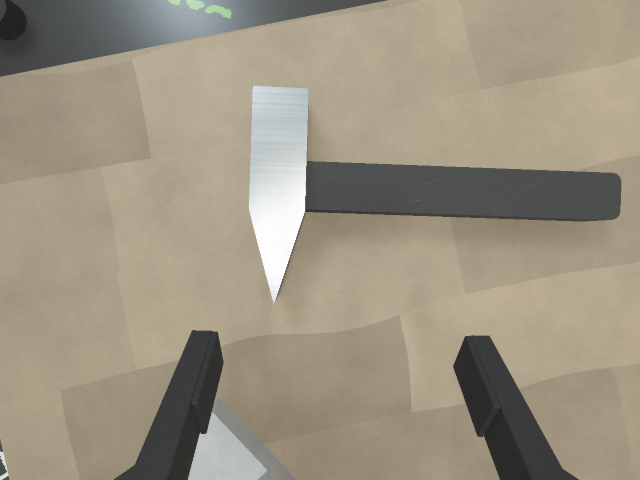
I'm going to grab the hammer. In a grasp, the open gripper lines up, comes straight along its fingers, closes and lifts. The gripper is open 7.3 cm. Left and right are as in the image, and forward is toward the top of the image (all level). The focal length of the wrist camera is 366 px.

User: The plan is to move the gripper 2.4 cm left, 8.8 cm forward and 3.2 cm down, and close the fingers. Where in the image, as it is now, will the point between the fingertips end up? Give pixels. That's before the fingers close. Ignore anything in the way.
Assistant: [273, 101]

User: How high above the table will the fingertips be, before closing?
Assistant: 5.9 cm

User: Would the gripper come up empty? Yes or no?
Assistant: Yes

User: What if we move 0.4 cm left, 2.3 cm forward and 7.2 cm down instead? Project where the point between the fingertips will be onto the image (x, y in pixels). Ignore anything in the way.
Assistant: [321, 259]

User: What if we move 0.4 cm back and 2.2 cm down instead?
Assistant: [335, 340]
